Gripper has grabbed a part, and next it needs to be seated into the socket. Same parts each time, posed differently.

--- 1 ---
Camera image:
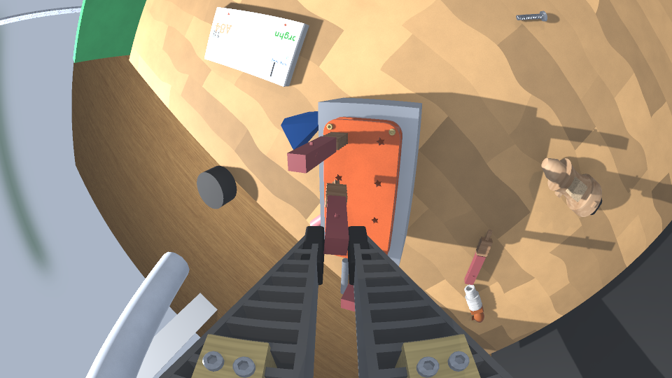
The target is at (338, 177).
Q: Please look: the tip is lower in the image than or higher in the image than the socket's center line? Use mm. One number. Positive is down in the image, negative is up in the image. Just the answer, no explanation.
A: -2

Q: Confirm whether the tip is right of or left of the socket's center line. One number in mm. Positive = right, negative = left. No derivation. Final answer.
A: 3

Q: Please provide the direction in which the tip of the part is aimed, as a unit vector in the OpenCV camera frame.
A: [0.00, -0.42, 0.91]

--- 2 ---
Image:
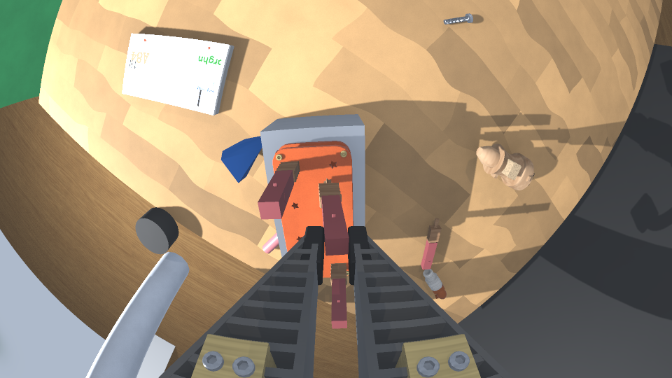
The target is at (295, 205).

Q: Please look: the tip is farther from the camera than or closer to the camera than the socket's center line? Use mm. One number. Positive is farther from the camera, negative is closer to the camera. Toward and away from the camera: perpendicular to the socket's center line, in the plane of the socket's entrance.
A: -25

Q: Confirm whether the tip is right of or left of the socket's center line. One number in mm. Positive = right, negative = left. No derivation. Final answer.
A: 19

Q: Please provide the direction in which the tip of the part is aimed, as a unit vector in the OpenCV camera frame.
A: [-0.09, -0.43, 0.90]

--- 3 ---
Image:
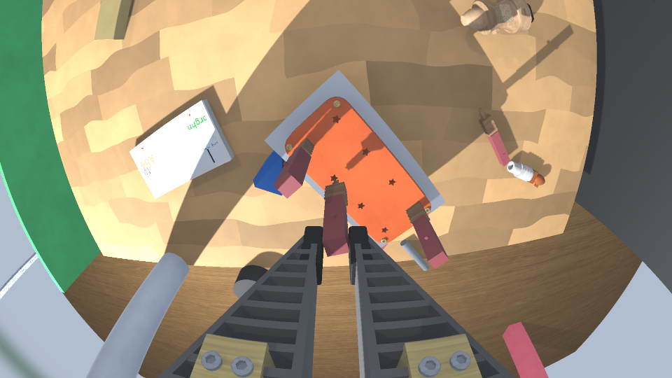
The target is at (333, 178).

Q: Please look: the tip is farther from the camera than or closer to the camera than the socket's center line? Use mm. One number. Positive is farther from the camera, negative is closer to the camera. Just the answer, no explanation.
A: 0

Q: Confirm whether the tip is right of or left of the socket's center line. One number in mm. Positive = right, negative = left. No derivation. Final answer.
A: 2

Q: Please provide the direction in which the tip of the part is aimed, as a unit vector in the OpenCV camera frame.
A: [0.00, -0.42, 0.91]

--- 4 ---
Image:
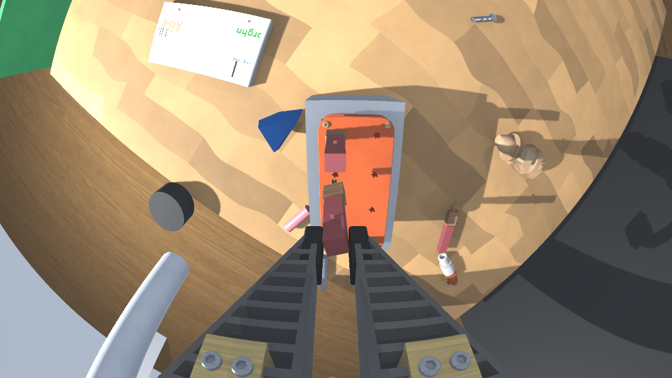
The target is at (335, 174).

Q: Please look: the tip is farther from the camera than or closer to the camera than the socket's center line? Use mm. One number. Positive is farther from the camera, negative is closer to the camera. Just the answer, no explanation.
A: -1

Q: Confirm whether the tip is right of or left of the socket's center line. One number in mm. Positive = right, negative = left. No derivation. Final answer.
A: -1

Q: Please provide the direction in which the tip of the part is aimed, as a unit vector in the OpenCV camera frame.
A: [-0.02, -0.42, 0.91]

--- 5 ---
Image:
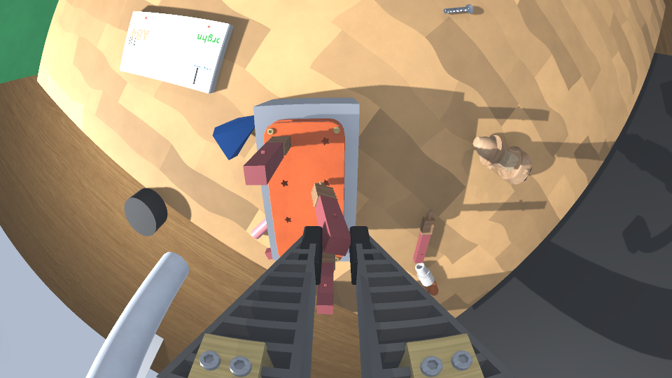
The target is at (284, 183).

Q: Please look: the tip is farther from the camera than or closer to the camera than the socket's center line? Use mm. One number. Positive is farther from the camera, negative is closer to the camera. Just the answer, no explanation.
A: -9

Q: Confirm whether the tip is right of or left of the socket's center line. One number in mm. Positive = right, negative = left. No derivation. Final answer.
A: 24

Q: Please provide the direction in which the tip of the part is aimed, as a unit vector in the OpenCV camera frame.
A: [-0.17, -0.40, 0.90]

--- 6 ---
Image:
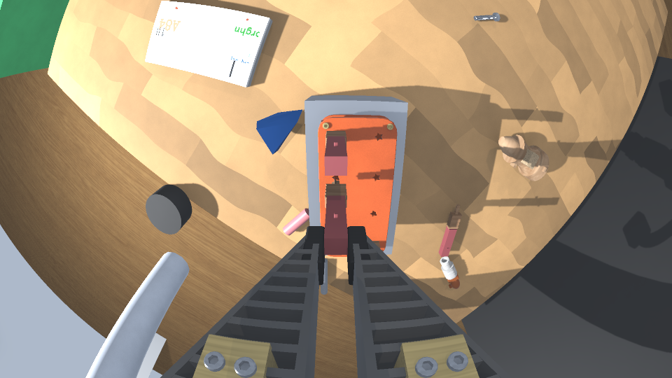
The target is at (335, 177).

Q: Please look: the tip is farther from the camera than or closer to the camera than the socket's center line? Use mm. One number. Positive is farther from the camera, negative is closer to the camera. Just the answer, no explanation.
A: 0

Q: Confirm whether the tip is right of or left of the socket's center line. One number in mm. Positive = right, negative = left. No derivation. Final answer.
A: 0

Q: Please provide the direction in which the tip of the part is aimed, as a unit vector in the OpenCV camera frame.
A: [0.00, -0.42, 0.91]
